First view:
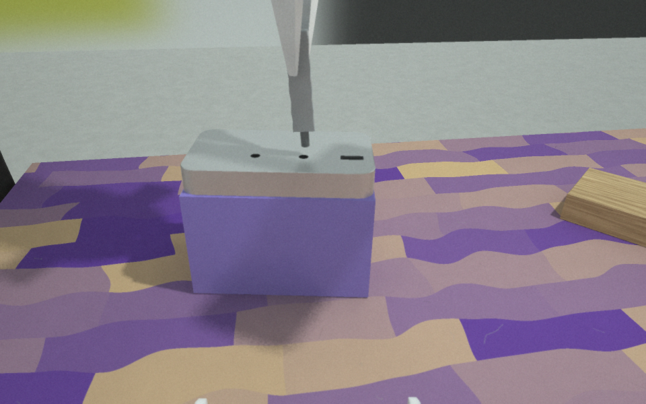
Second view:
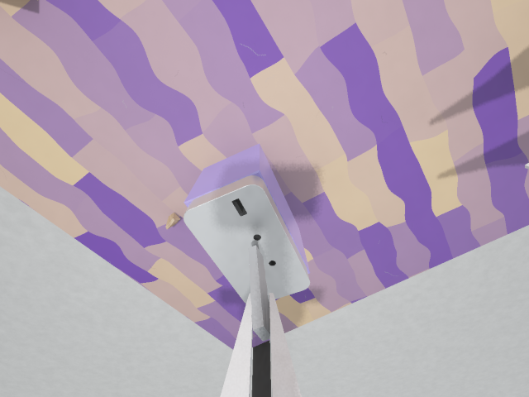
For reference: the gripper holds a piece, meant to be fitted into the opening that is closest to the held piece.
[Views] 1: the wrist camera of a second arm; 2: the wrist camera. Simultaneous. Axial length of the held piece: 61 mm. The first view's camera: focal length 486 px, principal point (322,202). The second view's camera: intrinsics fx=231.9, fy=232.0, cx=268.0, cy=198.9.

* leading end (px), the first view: (305,145)
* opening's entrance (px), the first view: (303,156)
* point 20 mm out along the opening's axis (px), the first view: (303,122)
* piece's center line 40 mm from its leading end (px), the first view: (299,73)
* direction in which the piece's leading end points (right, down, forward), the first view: [0.06, 0.84, 0.54]
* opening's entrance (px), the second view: (257,237)
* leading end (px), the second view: (254,242)
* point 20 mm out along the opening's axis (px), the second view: (256,257)
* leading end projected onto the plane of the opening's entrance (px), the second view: (255,237)
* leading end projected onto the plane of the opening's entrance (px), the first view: (305,155)

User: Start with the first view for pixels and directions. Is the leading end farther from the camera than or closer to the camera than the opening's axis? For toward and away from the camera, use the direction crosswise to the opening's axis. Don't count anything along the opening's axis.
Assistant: farther

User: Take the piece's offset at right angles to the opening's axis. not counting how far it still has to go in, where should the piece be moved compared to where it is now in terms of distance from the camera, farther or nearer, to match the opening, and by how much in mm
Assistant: nearer, 1 mm

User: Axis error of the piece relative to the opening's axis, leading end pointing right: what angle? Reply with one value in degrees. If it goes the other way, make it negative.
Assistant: 4.1

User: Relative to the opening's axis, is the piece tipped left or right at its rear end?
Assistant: left

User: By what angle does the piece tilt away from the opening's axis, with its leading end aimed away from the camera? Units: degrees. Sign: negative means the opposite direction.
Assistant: 2.9

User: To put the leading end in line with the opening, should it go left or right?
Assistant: left

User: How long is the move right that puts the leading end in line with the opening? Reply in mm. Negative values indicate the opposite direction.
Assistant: -1

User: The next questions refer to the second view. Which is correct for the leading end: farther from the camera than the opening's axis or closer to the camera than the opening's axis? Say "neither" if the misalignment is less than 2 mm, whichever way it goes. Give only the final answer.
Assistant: neither

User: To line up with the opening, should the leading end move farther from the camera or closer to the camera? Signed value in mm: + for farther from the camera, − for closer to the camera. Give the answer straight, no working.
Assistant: 0
